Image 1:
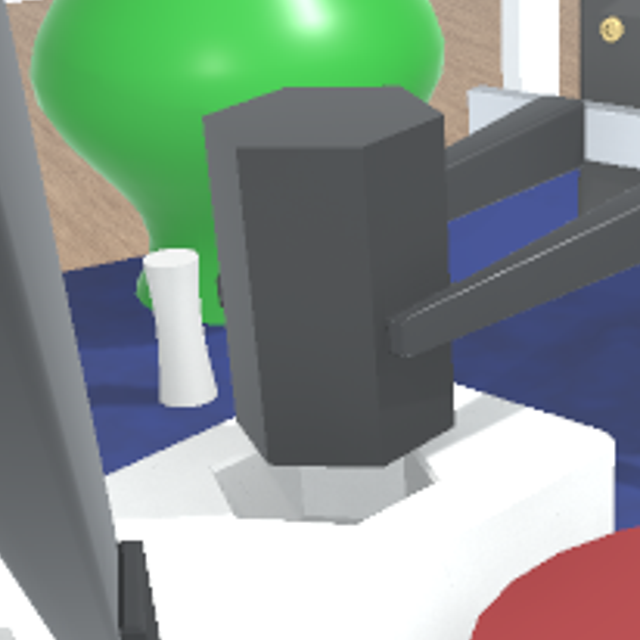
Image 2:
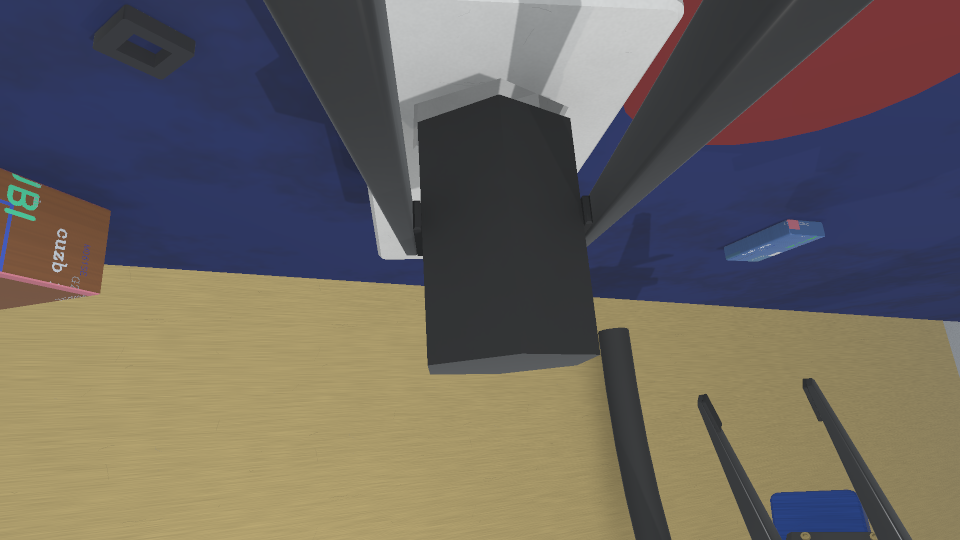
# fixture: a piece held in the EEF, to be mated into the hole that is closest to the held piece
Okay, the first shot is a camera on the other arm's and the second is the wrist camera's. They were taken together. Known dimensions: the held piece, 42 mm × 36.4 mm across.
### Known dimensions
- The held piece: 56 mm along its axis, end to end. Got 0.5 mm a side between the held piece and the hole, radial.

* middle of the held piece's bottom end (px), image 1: (344, 423)
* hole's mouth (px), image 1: (323, 473)
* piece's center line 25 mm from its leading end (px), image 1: (334, 295)
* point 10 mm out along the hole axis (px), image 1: (319, 424)
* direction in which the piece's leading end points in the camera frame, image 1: [0.05, 0.81, 0.58]
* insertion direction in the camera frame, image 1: [0.06, 0.82, 0.58]
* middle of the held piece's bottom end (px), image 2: (491, 142)
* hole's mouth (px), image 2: (486, 129)
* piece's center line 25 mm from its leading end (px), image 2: (498, 234)
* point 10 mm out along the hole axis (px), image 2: (489, 163)
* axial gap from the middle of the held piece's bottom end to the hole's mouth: 7.6 mm
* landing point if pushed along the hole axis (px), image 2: (489, 116)
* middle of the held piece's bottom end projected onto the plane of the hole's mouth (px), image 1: (347, 460)
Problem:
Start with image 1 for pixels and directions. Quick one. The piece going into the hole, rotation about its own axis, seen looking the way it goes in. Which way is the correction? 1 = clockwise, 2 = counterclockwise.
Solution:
1
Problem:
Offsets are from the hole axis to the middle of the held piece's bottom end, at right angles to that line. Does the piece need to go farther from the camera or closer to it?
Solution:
Closer to the camera, by 4.7 mm.
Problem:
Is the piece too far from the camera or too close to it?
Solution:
Too far from the camera, by 4.7 mm.
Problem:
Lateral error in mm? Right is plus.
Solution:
4.7 mm
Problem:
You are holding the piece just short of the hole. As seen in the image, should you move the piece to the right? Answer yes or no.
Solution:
No
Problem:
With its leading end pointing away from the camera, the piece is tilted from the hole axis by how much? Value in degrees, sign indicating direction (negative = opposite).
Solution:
0
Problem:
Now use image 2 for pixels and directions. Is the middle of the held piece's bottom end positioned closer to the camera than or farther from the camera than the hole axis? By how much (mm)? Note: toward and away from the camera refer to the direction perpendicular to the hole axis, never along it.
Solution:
6.6 mm closer
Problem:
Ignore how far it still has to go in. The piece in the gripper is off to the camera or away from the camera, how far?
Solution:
To the camera, 6.6 mm.
